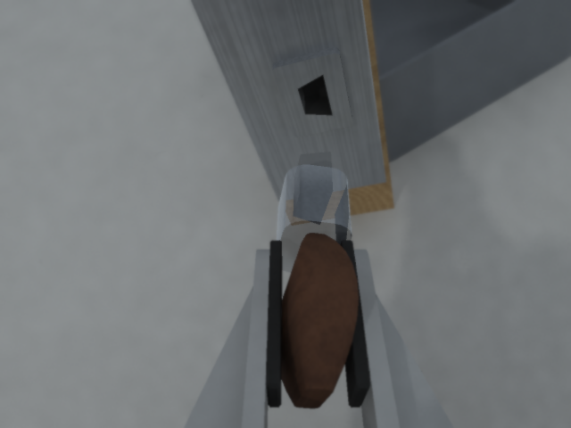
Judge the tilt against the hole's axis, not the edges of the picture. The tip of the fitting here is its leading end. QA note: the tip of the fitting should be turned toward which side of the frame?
Left

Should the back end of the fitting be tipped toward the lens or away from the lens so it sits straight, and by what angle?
Toward the lens, 1.8°

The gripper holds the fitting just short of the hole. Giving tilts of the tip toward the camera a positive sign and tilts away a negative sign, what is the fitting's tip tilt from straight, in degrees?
+1.8°

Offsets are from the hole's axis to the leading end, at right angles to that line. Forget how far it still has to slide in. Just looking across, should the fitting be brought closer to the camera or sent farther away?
closer

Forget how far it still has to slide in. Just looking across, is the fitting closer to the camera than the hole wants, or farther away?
farther away

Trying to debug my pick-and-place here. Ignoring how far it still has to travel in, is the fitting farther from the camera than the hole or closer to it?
Farther

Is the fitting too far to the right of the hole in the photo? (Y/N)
N

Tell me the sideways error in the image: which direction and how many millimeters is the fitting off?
Left, 2 mm

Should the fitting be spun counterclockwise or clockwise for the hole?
Counterclockwise

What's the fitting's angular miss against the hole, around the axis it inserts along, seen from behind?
24.3 degrees clockwise
